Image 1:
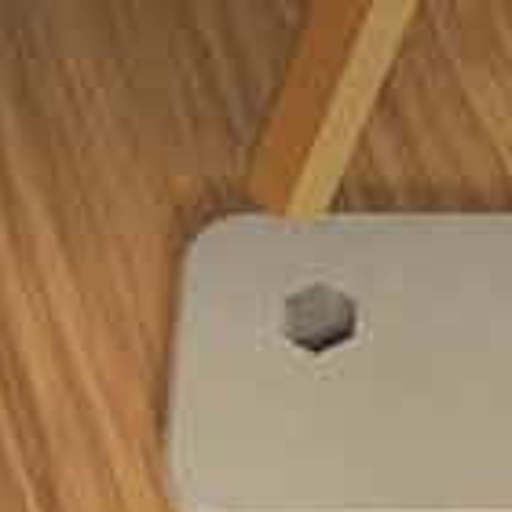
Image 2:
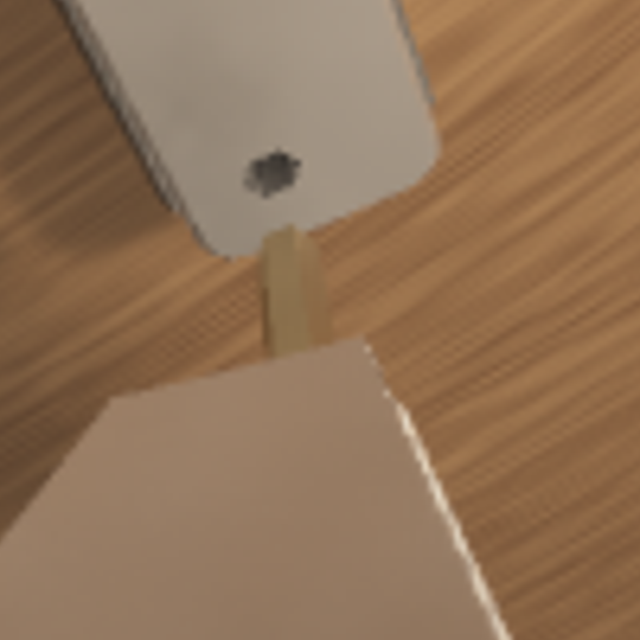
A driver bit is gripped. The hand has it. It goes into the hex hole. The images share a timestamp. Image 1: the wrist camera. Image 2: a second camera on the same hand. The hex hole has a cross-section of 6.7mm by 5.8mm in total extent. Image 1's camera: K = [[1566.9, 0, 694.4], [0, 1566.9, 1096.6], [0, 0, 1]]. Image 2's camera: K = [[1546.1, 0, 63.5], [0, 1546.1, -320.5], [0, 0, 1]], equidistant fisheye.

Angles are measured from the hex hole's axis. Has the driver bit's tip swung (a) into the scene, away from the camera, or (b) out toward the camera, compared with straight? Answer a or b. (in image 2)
a
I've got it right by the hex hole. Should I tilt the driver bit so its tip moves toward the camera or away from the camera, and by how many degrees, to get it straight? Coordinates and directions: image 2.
Tip toward the camera, 30°
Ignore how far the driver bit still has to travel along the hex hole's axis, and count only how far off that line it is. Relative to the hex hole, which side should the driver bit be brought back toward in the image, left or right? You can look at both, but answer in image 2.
Right
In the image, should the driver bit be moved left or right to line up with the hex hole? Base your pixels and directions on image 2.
Right
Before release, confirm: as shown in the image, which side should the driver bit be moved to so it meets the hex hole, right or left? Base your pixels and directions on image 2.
Right
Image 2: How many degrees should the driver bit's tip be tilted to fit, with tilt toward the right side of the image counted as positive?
-4°
